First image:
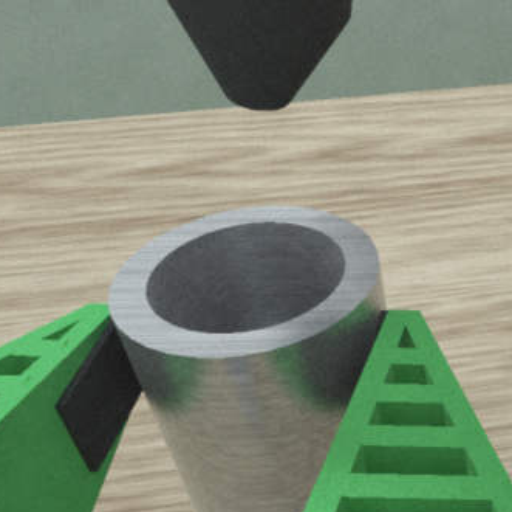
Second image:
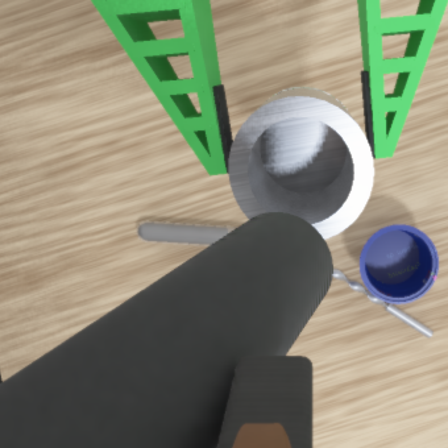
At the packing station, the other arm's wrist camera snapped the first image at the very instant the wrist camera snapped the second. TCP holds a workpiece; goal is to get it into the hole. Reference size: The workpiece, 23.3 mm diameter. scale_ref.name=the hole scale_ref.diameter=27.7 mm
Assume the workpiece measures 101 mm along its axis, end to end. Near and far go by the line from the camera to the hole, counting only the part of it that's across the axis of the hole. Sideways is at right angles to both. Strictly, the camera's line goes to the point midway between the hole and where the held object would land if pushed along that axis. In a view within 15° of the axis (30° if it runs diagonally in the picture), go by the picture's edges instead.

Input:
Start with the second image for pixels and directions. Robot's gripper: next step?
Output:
Tilt the workpiece's rear end 14° to the right, pivoting on its tip. Move the workpiece 14 mm toward the top of the picture. Then slide it straight in.
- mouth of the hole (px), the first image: (248, 273)
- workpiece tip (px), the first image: (258, 94)
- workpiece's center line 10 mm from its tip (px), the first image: (258, 25)
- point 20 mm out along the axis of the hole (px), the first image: (212, 145)
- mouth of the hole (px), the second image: (301, 172)
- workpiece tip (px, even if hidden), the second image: (297, 248)
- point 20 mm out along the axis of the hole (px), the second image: (300, 188)
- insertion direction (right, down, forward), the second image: [-0.07, -0.39, 0.92]
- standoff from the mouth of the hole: 21 mm
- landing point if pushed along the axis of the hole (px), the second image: (299, 225)
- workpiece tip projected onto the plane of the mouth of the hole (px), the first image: (288, 222)
